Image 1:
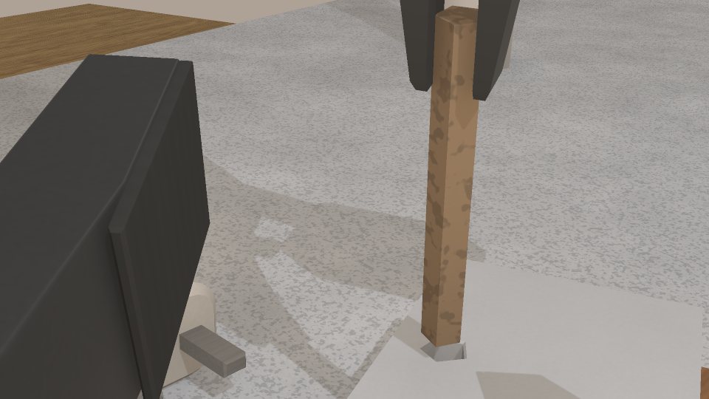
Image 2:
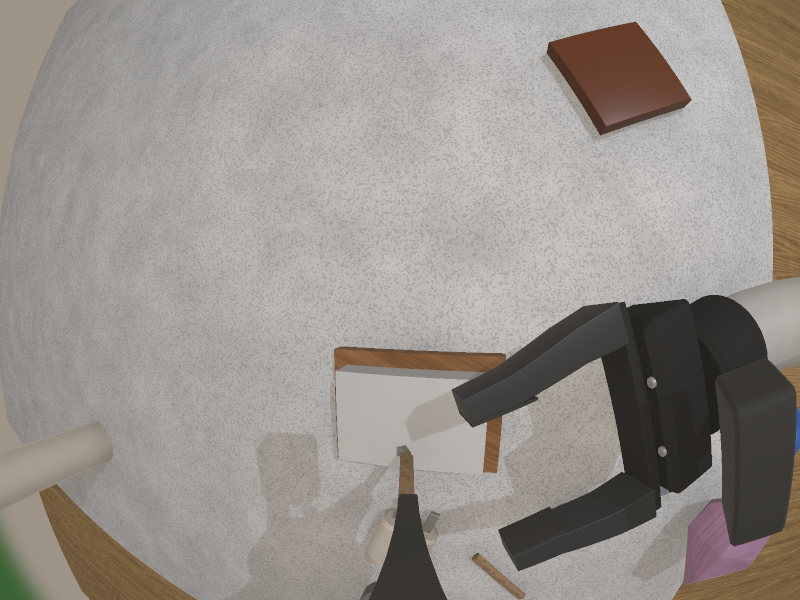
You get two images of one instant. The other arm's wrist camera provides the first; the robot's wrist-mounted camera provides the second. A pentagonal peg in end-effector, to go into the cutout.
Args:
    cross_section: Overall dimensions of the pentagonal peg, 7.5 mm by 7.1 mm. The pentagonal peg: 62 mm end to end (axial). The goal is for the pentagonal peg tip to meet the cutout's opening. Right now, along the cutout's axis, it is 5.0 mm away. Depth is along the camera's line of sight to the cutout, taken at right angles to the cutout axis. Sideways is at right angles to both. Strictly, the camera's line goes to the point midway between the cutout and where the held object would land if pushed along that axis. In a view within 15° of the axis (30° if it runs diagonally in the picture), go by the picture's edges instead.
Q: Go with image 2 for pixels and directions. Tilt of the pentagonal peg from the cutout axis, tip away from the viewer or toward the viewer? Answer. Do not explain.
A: Away
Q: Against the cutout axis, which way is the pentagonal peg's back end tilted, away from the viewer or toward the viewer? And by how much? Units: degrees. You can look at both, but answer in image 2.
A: Toward, 7°
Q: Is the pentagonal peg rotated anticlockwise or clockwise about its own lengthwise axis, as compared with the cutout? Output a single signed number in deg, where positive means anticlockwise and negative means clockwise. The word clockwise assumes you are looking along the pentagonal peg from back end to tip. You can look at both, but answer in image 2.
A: +1
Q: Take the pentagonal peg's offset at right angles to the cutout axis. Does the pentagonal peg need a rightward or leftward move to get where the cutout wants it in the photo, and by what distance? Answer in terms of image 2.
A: Leftward, 2.8 mm
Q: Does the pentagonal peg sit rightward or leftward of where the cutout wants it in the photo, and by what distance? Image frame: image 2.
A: Rightward, 2.8 mm
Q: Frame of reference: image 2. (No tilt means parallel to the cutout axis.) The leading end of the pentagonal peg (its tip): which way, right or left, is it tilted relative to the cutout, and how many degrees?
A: Left, 11°
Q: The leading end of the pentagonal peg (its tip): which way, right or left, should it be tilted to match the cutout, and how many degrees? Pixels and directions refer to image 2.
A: Right, 11°
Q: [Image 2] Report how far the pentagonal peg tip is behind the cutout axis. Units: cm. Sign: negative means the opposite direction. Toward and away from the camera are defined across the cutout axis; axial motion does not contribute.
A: -0.14
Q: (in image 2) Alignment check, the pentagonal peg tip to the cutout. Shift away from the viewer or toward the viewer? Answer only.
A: Away
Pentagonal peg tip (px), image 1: (442, 333)
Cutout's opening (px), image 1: (444, 348)
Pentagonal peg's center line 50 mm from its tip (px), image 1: (457, 90)
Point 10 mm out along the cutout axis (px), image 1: (448, 302)
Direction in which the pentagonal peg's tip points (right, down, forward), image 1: [0.01, 0.83, 0.56]
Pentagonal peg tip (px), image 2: (406, 456)
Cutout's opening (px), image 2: (402, 452)
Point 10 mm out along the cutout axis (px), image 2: (398, 459)
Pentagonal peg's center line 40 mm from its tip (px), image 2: (405, 491)
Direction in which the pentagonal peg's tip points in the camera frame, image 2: [0.00, 0.00, 1.00]
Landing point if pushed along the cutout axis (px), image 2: (408, 452)
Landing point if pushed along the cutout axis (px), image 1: (440, 356)
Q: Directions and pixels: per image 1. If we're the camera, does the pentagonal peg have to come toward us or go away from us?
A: away from us
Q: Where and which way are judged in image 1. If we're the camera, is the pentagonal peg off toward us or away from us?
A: toward us
